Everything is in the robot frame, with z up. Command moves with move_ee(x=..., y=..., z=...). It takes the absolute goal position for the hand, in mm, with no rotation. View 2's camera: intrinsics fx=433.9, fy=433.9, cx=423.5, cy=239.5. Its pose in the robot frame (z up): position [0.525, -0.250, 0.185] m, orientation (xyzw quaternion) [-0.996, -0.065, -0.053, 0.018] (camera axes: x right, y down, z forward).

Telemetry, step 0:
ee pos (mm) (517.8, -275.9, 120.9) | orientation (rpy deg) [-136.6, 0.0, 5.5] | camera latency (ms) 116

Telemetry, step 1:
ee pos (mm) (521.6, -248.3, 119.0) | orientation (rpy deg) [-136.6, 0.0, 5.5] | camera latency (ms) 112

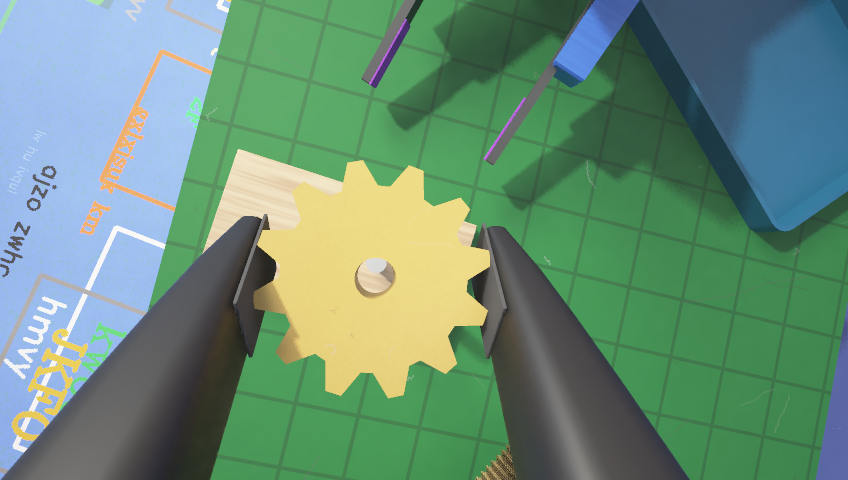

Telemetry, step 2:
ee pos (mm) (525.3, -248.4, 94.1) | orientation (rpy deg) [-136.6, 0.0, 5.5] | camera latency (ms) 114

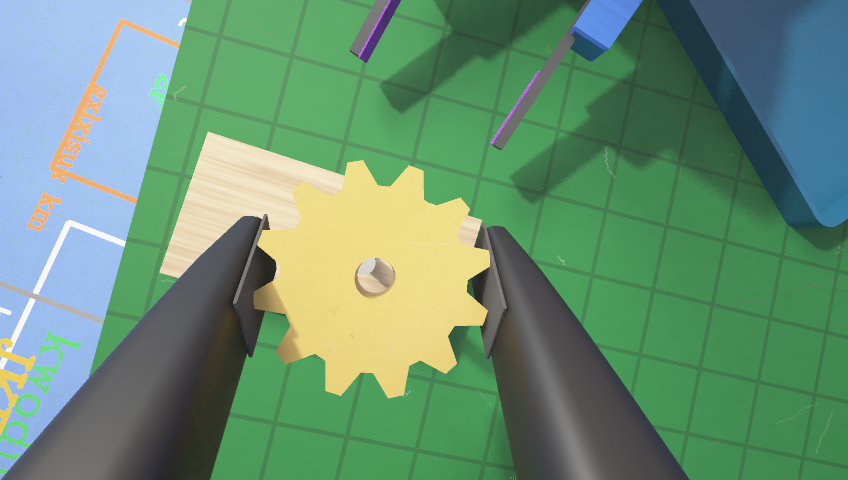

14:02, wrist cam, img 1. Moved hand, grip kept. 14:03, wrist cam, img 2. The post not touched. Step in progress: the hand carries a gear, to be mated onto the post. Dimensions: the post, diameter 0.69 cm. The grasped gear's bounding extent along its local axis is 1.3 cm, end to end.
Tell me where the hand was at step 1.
(521.6, -248.3, 119.0)
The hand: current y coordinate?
-248.4
